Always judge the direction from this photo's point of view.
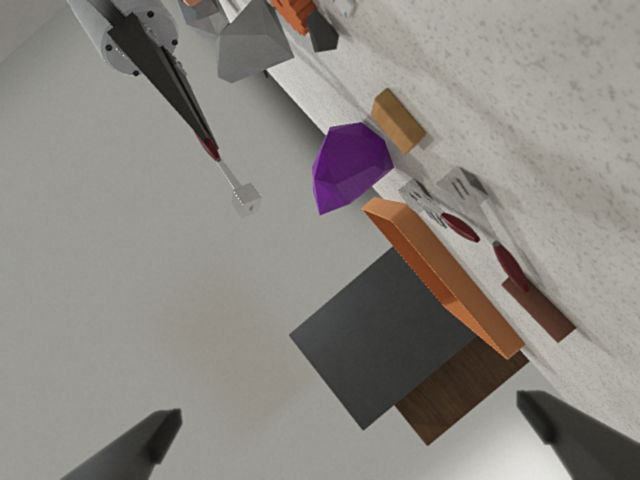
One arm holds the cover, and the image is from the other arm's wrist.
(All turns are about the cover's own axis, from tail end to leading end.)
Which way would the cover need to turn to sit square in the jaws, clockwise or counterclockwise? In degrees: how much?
31° counterclockwise
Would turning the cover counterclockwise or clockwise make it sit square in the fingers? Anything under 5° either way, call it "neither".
counterclockwise
